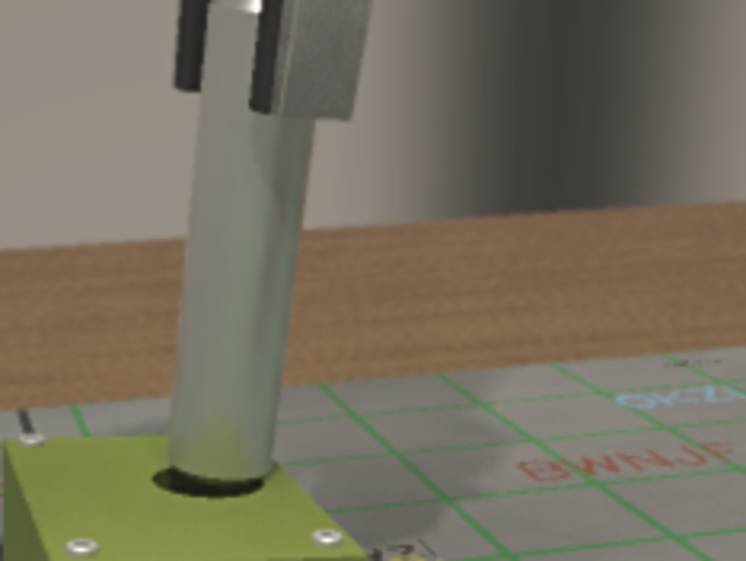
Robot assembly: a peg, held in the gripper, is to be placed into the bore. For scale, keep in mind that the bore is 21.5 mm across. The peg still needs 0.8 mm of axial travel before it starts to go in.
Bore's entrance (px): (208, 480)
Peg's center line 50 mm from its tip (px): (247, 206)
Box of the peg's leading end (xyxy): [175, 456, 259, 485]
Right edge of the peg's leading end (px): (259, 475)
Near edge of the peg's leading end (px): (216, 485)
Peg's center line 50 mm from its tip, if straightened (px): (230, 203)
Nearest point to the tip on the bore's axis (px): (208, 477)

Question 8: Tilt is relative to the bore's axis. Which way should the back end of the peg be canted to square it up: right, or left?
It should be canted left.

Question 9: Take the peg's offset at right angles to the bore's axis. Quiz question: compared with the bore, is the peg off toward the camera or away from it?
Away from it

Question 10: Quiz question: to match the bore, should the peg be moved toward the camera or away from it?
Toward it
